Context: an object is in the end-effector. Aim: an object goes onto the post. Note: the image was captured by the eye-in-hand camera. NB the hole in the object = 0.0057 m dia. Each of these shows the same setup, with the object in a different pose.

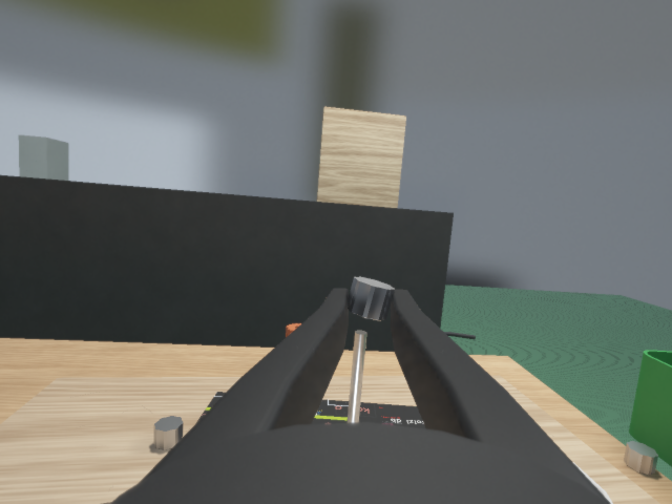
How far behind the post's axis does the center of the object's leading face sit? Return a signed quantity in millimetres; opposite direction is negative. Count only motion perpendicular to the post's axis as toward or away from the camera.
-2.4
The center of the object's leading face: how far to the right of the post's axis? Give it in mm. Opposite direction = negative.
1.3
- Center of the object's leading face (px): (365, 313)
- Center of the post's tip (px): (361, 332)

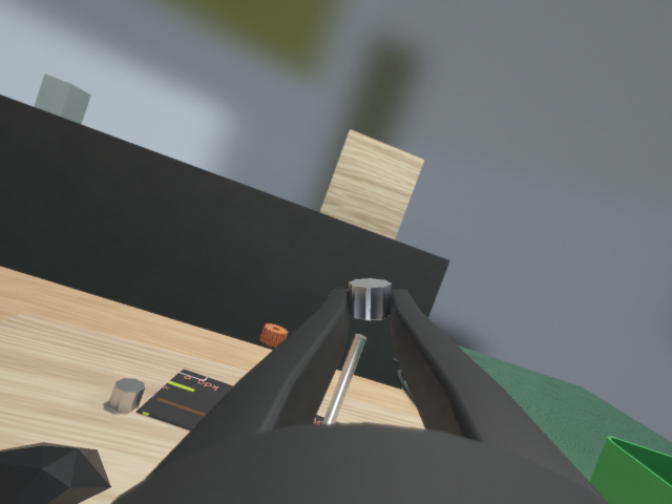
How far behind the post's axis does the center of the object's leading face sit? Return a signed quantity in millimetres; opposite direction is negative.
-3.5
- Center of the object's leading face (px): (369, 313)
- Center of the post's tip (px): (361, 336)

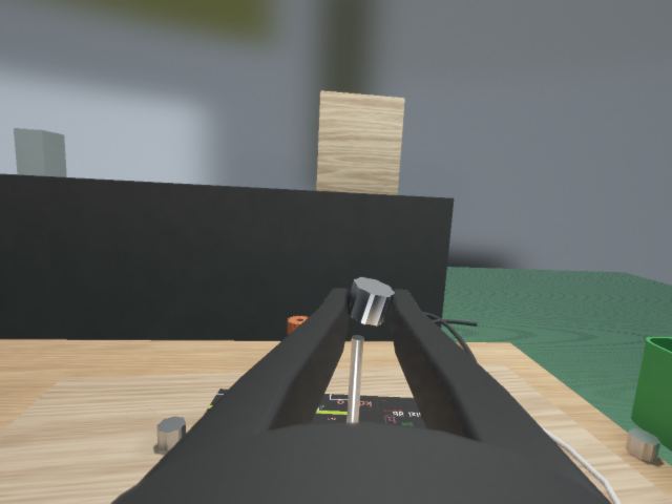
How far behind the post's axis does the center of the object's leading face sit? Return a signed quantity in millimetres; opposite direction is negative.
1.3
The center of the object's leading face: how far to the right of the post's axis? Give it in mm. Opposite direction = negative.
2.5
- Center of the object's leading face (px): (364, 314)
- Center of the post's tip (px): (357, 337)

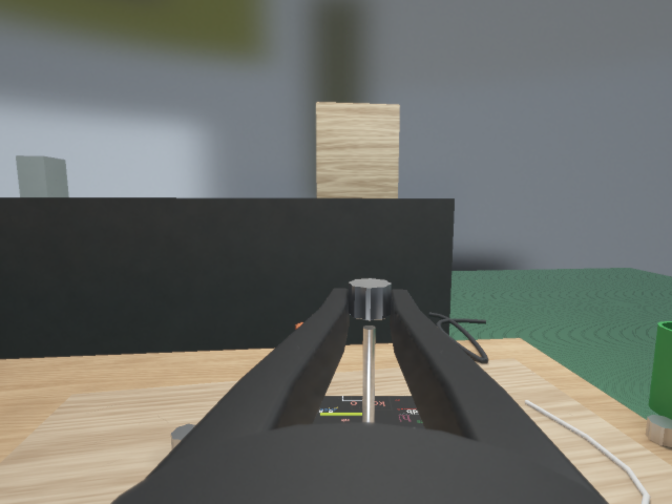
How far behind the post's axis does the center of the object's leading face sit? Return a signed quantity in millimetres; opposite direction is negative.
0.0
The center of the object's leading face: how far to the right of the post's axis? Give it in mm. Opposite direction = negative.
0.0
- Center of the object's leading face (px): (369, 313)
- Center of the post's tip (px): (369, 327)
